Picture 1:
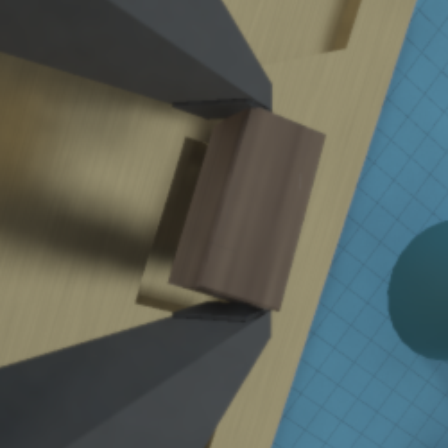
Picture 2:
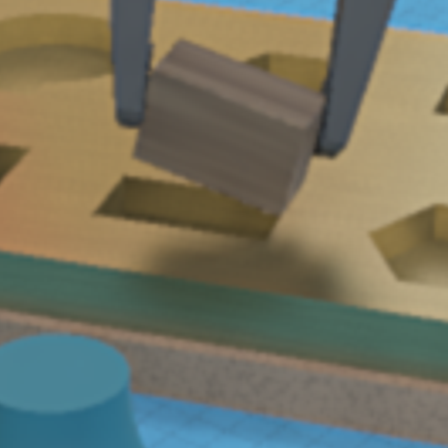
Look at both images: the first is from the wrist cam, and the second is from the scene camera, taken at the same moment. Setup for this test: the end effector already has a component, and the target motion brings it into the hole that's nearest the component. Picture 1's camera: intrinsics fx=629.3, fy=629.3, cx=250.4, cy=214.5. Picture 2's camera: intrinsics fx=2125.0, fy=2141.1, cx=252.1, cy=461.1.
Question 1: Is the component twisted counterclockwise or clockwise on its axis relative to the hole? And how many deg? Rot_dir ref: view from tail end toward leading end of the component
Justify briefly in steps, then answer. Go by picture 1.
Across its leading end, its midline runs from (204, 291) to (246, 142)
Matched to the hole, that would run from (207, 292) to (243, 141)
So it's rolled about 2° clockwise
=> Clockwise, 2°

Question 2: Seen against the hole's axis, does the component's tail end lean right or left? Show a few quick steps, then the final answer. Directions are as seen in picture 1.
Leading end at (225, 215)
20 mm back along its center line: (257, 208)
If it were straight, that would be at (246, 230)
The difference has a component of 11.8 px right
At about 4.88 px/mm, that's 11.8 / 4.88 = 2.4 mm
Its tail end leans asin(2.4 / 20) = 7° that way, so its leading end points left
=> Right

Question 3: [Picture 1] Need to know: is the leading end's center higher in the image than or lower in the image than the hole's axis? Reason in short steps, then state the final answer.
Leading end at (225, 215), hole at (204, 233)
Gap along the axis ≈ 10.5 mm
Pushed straight in, it lands at (216, 209)
Its miss has a component of 23.3 px up in the image
Scale that way ≈ 4.03 px/mm
Offset = 23.3 / 4.03 = 5.8 mm
=> Higher

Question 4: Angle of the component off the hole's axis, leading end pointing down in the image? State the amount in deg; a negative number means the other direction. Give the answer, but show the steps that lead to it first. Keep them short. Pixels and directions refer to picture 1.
Leading end at (225, 215)
20 mm back along its center line: (257, 208)
If it were straight, that would be at (246, 230)
The difference has a component of 20.7 px up in the image
At about 4.97 px/mm, that's 20.7 / 4.97 = 4.2 mm
Its tail end leans asin(4.2 / 20) = 12° that way, so its leading end points down in the image
=> 12

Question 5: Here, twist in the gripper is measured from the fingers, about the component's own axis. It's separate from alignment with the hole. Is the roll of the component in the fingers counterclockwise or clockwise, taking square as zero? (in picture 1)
Clockwise
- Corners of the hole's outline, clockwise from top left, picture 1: (185, 136), (272, 164), (221, 324), (134, 303)
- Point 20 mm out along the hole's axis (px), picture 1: (220, 249)
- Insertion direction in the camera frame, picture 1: [-0.25, -0.14, 0.96]
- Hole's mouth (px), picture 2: (192, 207)
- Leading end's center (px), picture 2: (218, 171)
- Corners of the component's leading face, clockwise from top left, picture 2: (160, 128), (300, 184), (278, 216), (134, 158)
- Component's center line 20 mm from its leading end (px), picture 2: (238, 96)
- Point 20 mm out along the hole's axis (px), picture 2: (193, 127)
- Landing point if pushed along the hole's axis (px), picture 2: (217, 213)
